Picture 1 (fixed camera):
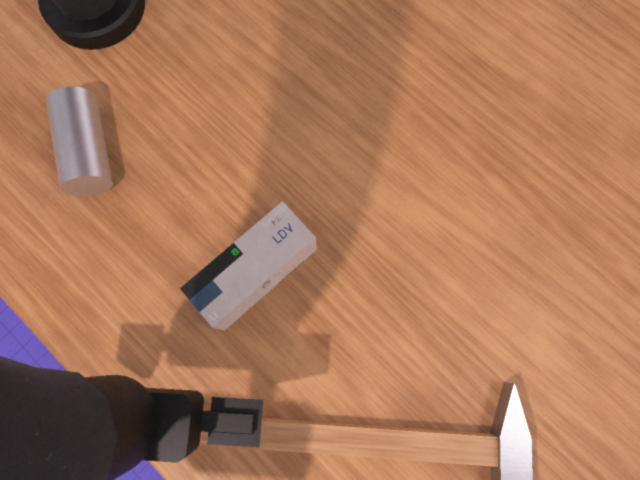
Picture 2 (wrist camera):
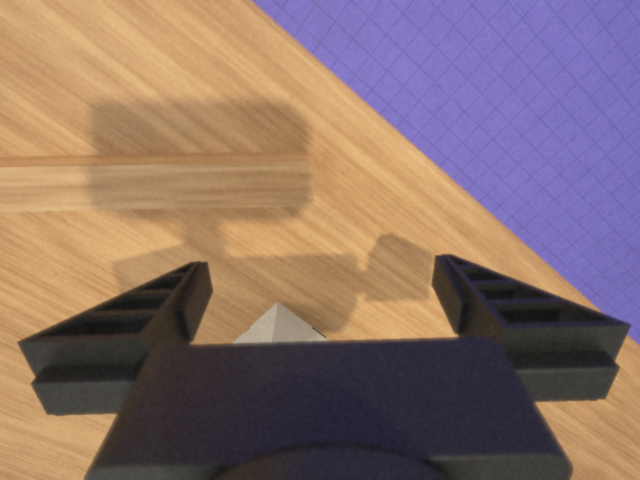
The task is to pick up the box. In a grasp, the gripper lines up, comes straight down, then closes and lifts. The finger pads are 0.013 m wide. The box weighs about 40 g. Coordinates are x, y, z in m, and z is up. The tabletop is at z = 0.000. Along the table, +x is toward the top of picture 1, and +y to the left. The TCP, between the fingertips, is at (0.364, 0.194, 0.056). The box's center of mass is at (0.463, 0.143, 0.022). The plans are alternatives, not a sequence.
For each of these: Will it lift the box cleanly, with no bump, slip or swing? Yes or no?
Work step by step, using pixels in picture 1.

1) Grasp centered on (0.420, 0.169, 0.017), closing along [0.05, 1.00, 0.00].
Open fingertips: (166, 321) and (268, 327)
Their height above the table: 0.017 m
Way in: clear.
The fingers overlap it by 0.027 m from their tips.
They meet a corner or a slope.
That's too steep for friction to hold.
Answer: No

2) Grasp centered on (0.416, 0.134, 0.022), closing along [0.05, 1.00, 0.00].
Open fingertips: (210, 326) and (314, 332)
Their height above the table: 0.022 m
Way in: a finger hits the box at (203, 316).
Answer: No

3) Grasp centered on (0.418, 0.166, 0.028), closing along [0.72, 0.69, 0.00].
Open fingertips: (184, 287) and (253, 365)
Their height above the table: 0.028 m
Way in: clear.
The fingers overlap it by 0.016 m from their tips.
Width at the pads: 0.037 m
Once gripped, the pads press on it about 5° from head-on.
Weight: about 40 g
Center of mass: (252, 267), 0.047 m horizontally from the middle of where it's gripped
The pads can hold that.
Answer: Yes

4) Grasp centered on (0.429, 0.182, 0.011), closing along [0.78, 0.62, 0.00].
Open fingertips: (174, 274) and (232, 354)
Their height above the table: 0.011 m
Way in: clear.
The fingers overlap it by 0.033 m from their tips.
Width at the pads: 0.036 m
Once gripped, the pads press on it head-on.
Weight: about 40 g
Center of mass: (252, 267), 0.048 m horizontally from the middle of where it's gripped
The pads can hold that.
Answer: Yes

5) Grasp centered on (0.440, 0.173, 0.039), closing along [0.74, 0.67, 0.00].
Open fingertips: (173, 256) and (240, 336)
Their height above the table: 0.039 m
Way in: clear.
The fingers overlap it by 0.006 m from their tips.
Width at the pads: 0.036 m
Once gripped, the pads press on it head-on.
Weight: about 40 g
Center of mass: (252, 267), 0.038 m horizontally from the middle of where it's gripped
The pads can hold that.
Answer: Yes

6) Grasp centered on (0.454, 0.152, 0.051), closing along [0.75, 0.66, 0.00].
Open fingertips: (200, 232) and (269, 314)
Their height above the table: 0.051 m
Way in: clear.
Between the pads: nothing. They close 0.007 m short of it.
Answer: No

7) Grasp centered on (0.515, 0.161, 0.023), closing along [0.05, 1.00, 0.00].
Open fingertips: (182, 199) and (280, 204)
Their height above the table: 0.023 m
Way in: a finger hits the box at (279, 204).
Answer: No

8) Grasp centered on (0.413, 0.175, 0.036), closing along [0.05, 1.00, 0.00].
Open fingertips: (148, 330) and (257, 336)
Their height above the table: 0.036 m
Way in: clear.
The fingers overlap it by 0.008 m from their tips.
They only catch its edge, so the first finger pushes it aside.
Answer: No
